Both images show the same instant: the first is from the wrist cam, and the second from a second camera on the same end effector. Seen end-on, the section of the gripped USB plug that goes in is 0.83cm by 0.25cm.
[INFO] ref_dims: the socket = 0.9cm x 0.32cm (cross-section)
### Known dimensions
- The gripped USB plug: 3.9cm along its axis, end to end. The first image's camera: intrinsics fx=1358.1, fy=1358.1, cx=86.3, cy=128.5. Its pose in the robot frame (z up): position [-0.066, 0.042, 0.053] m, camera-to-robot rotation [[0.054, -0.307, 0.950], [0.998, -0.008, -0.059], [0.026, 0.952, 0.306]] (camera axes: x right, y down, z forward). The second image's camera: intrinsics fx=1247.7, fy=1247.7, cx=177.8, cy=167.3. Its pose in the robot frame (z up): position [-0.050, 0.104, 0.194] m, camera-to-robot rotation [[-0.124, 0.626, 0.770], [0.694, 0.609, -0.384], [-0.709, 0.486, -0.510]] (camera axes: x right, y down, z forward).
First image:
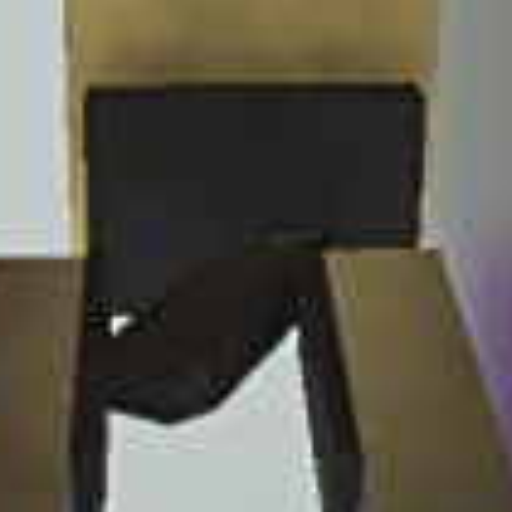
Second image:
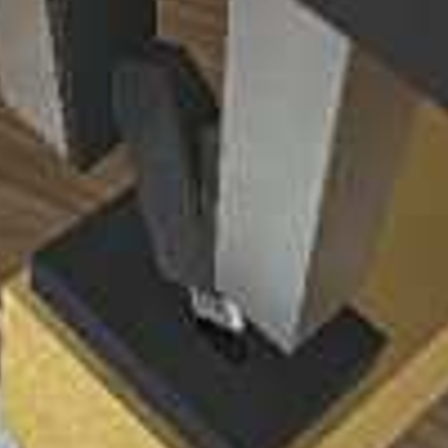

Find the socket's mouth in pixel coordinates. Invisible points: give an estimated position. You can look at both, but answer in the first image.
(298, 237)
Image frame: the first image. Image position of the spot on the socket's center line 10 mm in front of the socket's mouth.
(306, 270)
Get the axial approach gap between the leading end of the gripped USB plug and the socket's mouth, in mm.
3.9
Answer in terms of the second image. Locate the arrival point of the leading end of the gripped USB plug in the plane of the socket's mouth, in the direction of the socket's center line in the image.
(216, 333)
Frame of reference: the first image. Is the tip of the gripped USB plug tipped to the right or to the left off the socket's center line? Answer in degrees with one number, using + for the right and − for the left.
27
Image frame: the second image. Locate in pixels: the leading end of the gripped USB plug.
(220, 317)
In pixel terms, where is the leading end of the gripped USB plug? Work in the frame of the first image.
(293, 250)
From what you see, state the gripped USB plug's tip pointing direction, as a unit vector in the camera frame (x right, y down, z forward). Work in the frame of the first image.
[0.51, -0.29, 0.81]
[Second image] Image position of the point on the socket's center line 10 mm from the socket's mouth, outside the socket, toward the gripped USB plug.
(233, 296)
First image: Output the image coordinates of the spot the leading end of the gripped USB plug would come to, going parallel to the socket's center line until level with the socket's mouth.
(290, 237)
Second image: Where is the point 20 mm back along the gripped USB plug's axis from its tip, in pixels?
(187, 190)
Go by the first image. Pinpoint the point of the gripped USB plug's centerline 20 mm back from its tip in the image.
(222, 317)
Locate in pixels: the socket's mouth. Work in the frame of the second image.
(221, 337)
